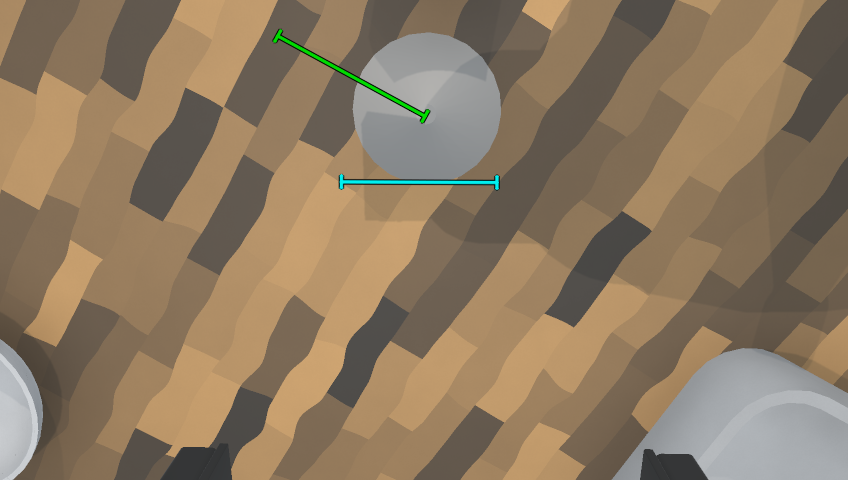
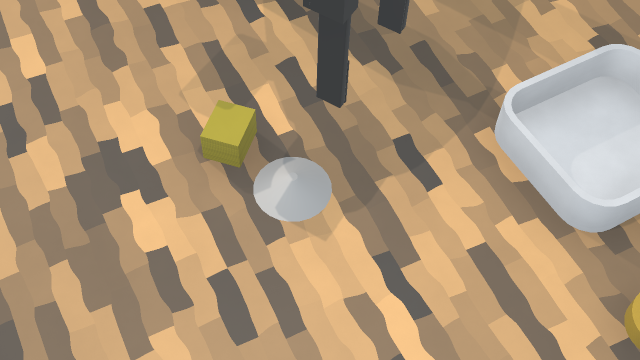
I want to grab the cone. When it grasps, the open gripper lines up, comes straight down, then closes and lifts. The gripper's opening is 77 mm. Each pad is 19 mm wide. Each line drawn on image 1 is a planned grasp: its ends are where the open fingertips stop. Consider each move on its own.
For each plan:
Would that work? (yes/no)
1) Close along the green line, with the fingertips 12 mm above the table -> no
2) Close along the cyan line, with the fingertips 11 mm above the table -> no
